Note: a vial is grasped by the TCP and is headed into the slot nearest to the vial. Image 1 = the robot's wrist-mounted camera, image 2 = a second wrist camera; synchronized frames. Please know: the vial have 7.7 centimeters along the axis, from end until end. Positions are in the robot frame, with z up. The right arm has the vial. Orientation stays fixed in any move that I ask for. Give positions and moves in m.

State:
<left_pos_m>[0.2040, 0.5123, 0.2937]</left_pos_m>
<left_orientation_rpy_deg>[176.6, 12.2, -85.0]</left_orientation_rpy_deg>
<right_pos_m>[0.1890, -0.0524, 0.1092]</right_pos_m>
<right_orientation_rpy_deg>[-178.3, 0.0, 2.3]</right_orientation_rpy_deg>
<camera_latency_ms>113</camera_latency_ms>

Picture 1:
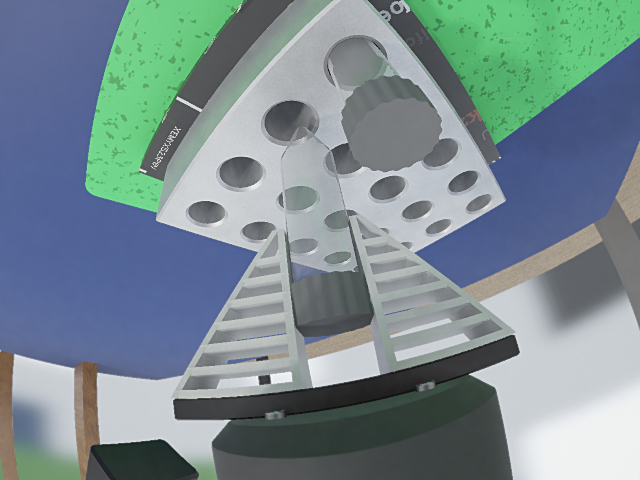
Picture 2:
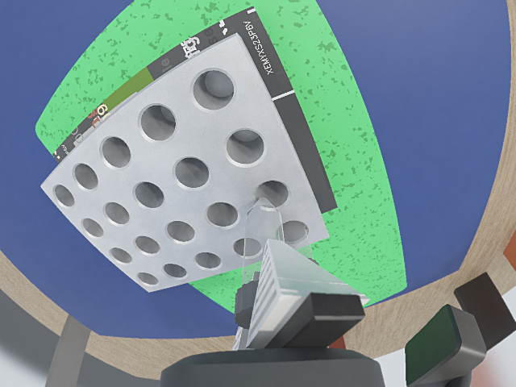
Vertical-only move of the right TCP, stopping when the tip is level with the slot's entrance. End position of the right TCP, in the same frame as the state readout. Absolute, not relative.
[0.1890, -0.0524, 0.1090]
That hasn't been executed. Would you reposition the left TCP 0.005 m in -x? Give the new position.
[0.1990, 0.5123, 0.2937]
